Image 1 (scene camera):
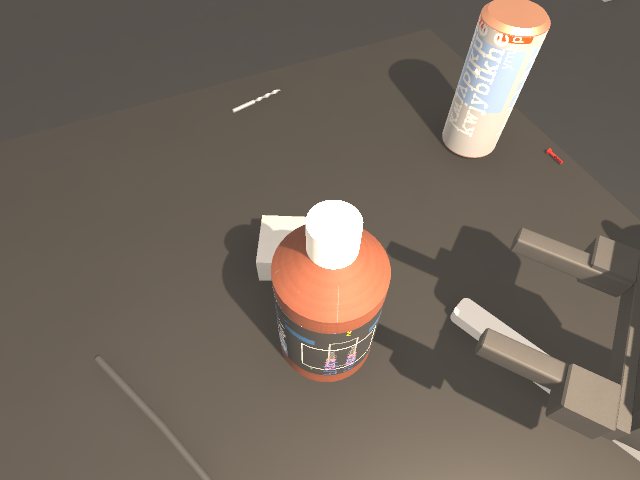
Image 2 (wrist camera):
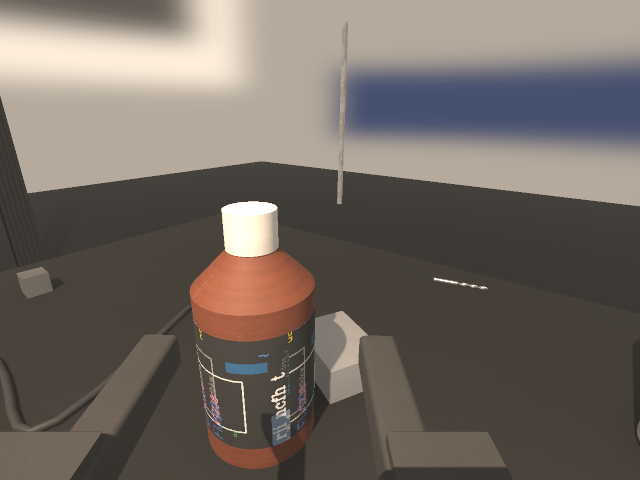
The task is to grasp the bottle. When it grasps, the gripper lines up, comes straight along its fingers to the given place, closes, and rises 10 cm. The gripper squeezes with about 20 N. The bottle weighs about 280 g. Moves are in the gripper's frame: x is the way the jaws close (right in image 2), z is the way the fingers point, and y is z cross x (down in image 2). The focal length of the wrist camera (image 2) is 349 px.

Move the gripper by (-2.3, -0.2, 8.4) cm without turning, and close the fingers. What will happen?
It's held firmly, and lifts cleanly.

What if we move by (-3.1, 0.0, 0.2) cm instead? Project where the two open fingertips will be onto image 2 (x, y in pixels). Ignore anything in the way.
(82, 344) and (258, 344)

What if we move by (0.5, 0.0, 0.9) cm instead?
(206, 331) and (371, 332)
